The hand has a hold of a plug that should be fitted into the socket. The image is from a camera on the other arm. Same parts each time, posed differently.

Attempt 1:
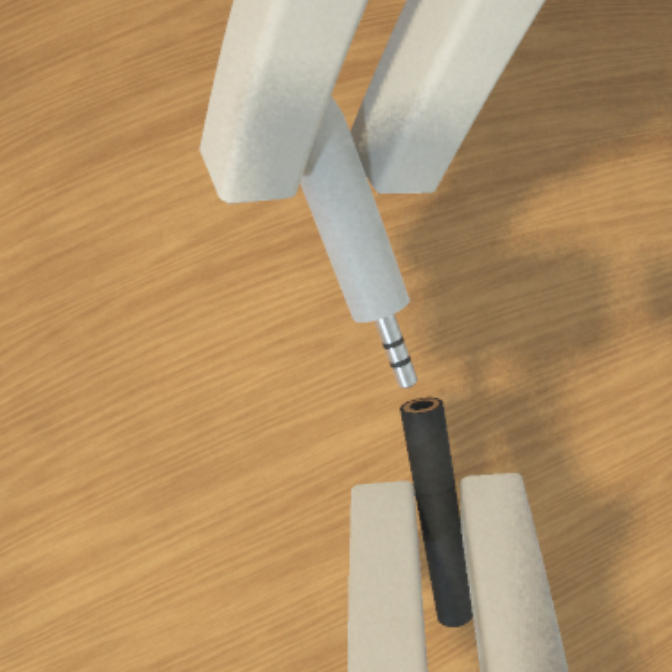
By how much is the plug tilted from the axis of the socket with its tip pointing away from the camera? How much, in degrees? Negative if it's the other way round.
6
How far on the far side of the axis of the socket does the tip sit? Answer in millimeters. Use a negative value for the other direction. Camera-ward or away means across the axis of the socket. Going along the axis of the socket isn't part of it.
0.5
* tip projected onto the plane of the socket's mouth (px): (412,405)

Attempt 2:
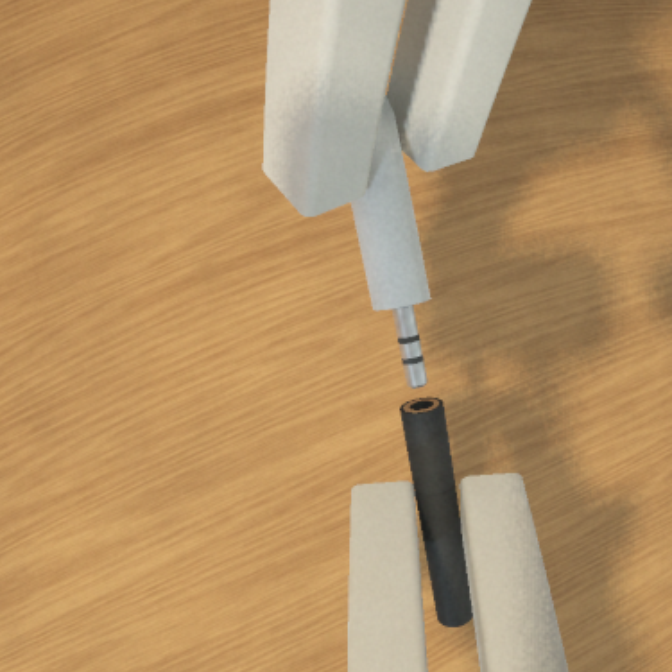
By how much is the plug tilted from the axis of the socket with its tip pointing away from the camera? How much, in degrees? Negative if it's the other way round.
-6
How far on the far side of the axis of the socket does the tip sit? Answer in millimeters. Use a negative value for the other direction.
0.0
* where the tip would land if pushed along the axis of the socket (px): (421,405)

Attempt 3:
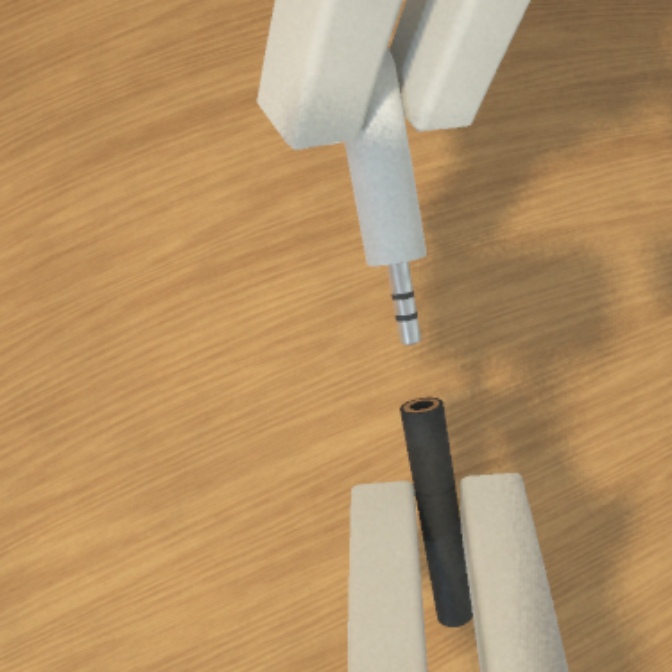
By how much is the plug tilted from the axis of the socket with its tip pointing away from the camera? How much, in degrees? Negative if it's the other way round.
0
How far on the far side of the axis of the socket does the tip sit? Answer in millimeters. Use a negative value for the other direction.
0.0
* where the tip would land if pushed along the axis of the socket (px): (421,405)
